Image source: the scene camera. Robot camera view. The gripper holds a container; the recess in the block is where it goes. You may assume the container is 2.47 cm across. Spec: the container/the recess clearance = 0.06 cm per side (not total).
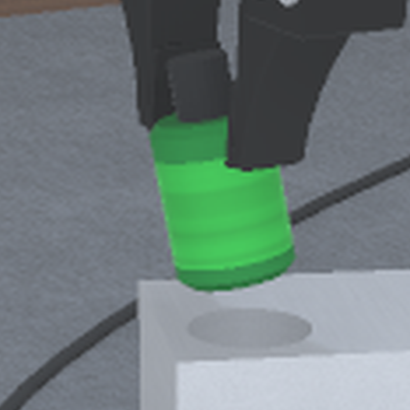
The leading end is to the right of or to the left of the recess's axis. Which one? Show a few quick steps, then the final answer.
Leading end at (238, 276), recess at (249, 328)
Gap along the axis ≈ 10.9 mm
Pushed straight in, it lands at (237, 326)
Its miss has a component of 11.9 px to the left
Scale that way ≈ 4.84 px/mm
Offset = 11.9 / 4.84 = 2.5 mm
Answer: Left
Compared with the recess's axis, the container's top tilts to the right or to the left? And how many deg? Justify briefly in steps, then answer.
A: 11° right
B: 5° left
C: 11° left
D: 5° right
Leading end at (238, 276)
30 mm back along its center line: (211, 134)
If it were straight, that would be at (238, 134)
The difference has a component of 27.9 px to the left
At about 4.97 px/mm, that's 27.9 / 4.97 = 5.6 mm
Its top leans asin(5.6 / 30) = 11° that way, so its leading end points to the right
Answer: C
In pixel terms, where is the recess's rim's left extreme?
(186, 327)
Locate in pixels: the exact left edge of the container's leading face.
(188, 285)
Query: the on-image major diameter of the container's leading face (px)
101
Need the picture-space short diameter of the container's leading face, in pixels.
24
